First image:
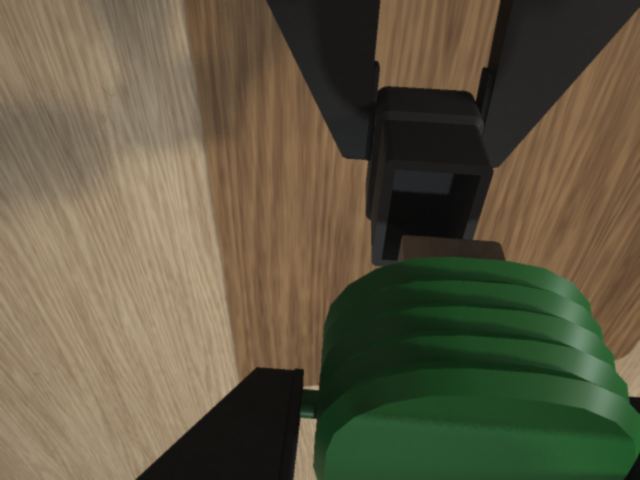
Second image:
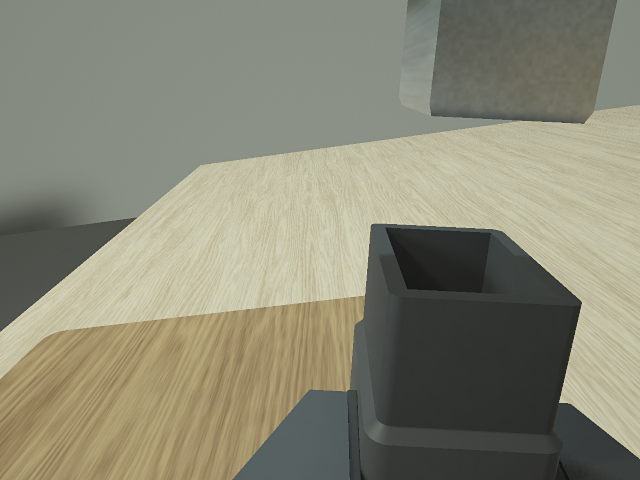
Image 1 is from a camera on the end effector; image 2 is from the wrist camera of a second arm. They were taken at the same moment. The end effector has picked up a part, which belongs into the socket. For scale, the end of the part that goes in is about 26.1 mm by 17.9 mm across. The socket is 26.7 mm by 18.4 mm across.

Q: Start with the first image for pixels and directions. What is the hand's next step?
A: It's lined up and straight, so guide it straight in.
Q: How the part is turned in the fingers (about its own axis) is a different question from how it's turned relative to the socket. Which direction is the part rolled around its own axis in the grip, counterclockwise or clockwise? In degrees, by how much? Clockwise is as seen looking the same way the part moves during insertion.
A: 0°
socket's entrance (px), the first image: [427, 220]
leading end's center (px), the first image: [436, 284]
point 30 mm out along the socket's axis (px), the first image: [442, 320]
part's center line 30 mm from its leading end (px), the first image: [457, 423]
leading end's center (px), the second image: [476, 112]
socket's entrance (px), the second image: [456, 256]
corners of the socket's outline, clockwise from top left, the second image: [384, 227], [491, 232], [558, 296], [407, 289]
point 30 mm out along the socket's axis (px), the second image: [486, 37]
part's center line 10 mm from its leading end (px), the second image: [487, 32]
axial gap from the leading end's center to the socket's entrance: 20.6 mm
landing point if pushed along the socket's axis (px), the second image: [456, 255]
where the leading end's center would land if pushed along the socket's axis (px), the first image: [427, 221]
